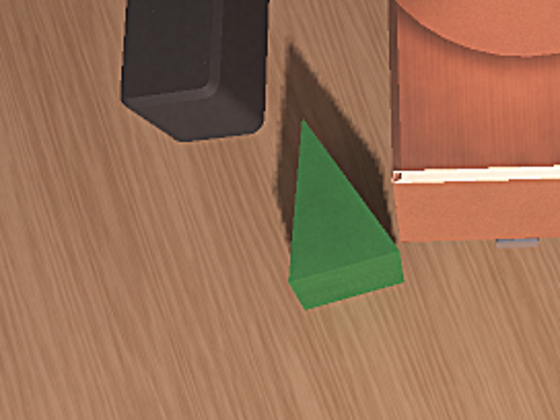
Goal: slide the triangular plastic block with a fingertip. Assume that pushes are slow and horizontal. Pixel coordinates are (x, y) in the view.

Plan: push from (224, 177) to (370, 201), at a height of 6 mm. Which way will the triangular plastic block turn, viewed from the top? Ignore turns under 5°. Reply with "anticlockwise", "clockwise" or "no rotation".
clockwise
